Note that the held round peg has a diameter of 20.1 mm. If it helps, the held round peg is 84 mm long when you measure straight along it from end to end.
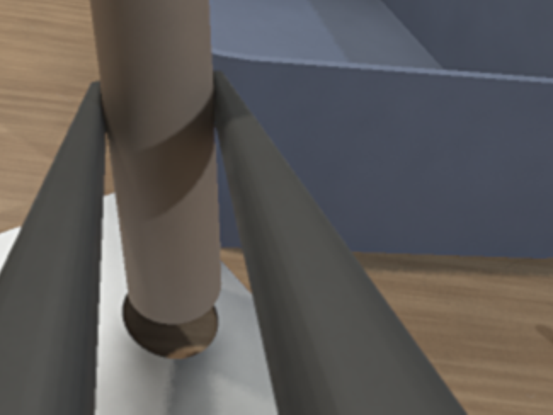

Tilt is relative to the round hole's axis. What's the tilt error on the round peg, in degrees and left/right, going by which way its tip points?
12° right
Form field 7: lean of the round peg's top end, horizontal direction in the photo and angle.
Left, 12°
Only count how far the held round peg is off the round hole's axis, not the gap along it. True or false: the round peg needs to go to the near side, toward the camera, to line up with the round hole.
True
